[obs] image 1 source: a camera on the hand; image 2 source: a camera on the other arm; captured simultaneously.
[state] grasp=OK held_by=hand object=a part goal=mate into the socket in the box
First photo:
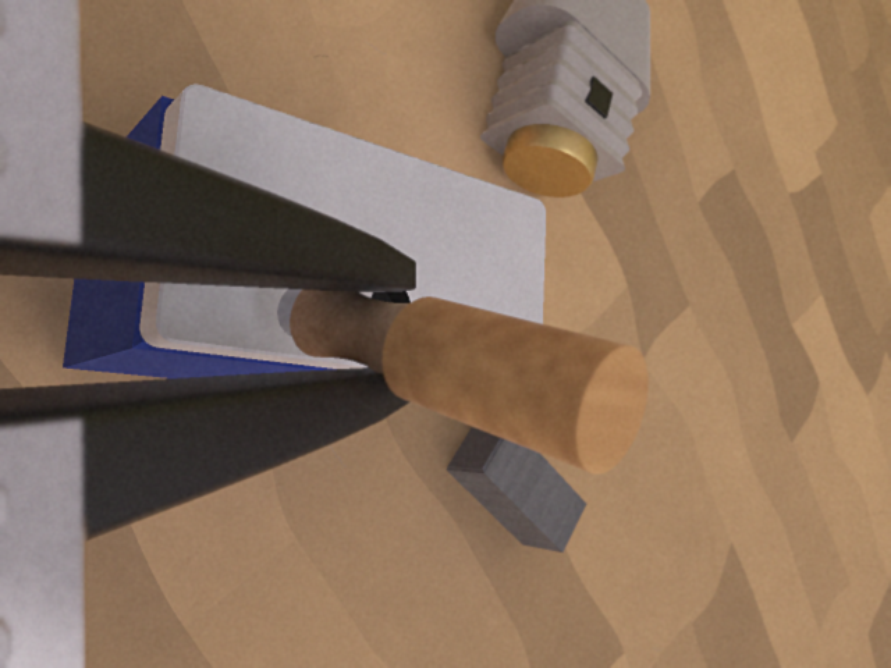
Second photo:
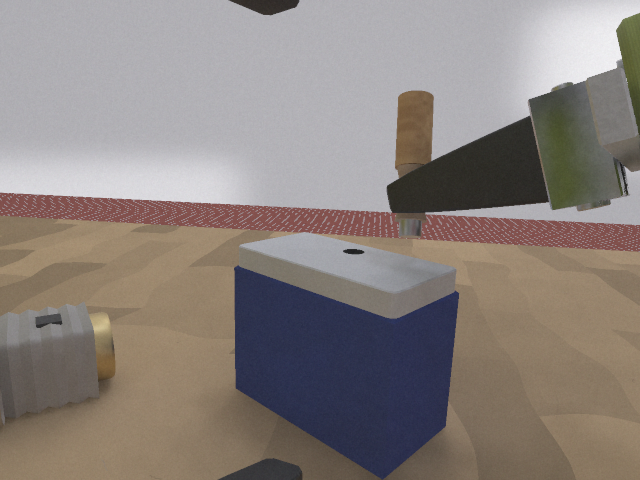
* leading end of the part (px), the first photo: (299, 309)
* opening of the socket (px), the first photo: (391, 304)
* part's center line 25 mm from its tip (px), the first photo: (418, 347)
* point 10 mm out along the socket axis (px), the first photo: (424, 297)
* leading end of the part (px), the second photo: (410, 236)
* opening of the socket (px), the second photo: (353, 251)
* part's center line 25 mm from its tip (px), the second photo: (412, 169)
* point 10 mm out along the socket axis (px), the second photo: (354, 226)
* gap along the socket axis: 9.0 mm
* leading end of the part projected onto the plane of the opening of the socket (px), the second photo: (408, 260)
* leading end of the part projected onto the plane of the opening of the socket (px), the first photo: (273, 316)
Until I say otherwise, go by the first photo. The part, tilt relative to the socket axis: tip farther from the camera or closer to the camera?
closer
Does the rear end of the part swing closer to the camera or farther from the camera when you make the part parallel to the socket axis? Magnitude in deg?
6.0° closer
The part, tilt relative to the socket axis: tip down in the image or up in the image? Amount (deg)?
19.2° up
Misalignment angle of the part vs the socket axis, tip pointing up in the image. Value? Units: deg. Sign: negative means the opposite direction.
19.2
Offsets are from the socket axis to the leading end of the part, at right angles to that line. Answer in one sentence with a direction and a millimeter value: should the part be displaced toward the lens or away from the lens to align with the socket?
It should be displaced 22.0 mm away from the lens.
